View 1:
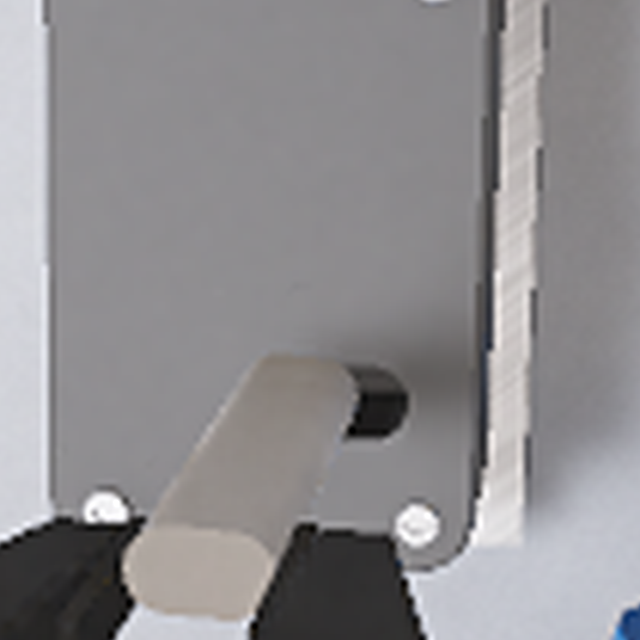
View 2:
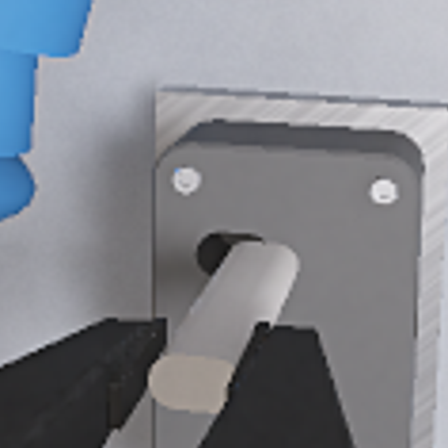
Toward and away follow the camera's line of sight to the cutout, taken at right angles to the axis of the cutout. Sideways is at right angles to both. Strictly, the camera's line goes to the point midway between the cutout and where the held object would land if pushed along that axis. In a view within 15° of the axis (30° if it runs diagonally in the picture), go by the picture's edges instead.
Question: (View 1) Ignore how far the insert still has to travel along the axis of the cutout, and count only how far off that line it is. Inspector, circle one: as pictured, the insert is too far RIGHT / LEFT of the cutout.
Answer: Left
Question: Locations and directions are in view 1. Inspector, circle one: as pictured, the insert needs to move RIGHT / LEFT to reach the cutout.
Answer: Right
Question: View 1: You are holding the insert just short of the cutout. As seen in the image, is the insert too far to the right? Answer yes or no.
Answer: No
